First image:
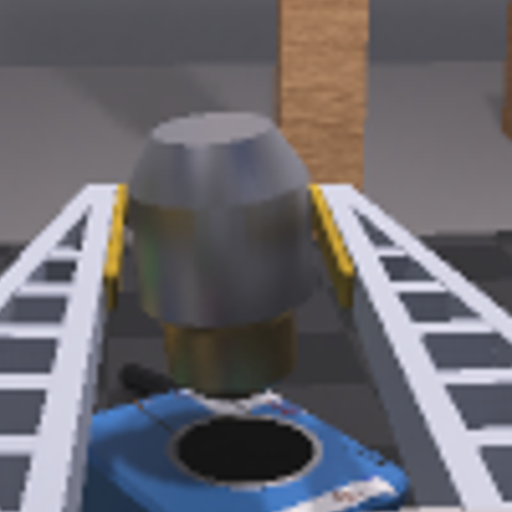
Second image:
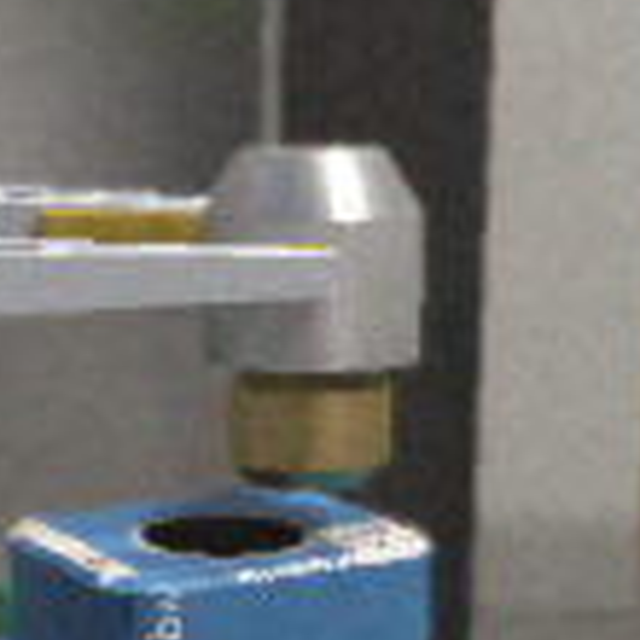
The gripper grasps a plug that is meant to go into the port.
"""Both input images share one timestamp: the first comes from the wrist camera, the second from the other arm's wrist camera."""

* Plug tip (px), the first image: [233, 379]
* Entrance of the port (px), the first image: [244, 449]
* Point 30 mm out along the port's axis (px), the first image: [249, 243]
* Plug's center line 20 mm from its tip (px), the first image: [222, 249]
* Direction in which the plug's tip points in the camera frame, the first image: [0.09, 0.98, 0.19]
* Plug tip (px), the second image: [307, 482]
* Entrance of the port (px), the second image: [223, 535]
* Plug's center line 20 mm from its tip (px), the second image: [308, 305]
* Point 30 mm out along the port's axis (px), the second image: [225, 274]
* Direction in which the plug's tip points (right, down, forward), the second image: [0.02, 0.98, 0.22]
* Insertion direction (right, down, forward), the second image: [0.02, 0.95, 0.31]
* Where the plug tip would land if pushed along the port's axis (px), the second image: [306, 534]
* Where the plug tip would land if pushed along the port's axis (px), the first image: [233, 417]
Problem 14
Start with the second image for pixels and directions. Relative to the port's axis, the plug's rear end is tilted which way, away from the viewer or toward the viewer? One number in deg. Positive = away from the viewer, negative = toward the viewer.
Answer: 5
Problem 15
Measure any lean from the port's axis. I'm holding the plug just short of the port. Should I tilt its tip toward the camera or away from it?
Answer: Away from the camera.
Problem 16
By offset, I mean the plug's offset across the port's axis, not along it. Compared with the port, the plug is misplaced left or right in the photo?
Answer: Right
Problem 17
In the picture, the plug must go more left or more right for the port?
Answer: More left
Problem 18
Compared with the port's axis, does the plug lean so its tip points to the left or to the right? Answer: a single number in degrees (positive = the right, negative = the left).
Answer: 0
